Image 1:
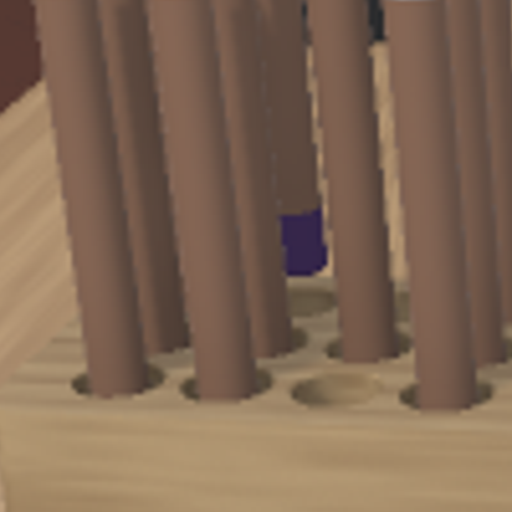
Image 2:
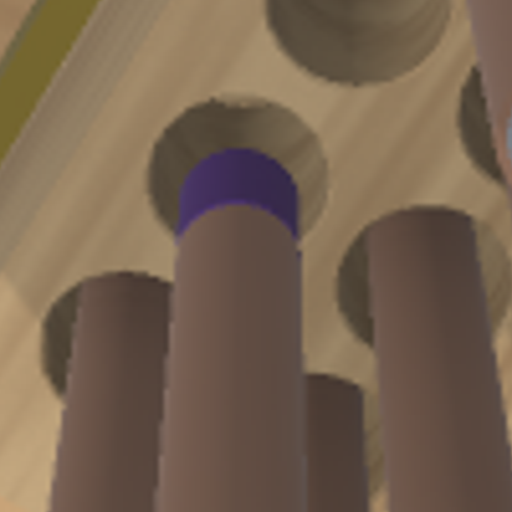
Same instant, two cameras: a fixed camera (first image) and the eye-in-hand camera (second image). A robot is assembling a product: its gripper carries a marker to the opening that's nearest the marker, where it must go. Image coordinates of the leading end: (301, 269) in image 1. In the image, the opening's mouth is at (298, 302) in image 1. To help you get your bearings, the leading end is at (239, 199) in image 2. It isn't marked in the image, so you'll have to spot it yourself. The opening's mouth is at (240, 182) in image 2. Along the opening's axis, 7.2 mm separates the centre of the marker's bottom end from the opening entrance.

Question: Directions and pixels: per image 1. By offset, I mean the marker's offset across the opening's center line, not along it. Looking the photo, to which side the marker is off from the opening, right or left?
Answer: Right

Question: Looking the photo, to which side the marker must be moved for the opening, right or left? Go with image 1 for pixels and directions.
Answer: Left
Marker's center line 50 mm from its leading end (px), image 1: (276, 40)
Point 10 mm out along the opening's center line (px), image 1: (293, 258)
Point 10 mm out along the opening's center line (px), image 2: (239, 223)
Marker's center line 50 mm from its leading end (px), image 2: (233, 451)
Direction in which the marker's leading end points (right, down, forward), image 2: [-0.02, -0.50, 0.86]
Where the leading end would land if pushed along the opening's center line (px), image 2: (240, 170)
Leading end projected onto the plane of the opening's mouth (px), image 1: (304, 301)

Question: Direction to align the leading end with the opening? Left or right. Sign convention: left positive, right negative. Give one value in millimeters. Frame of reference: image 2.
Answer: 0.0
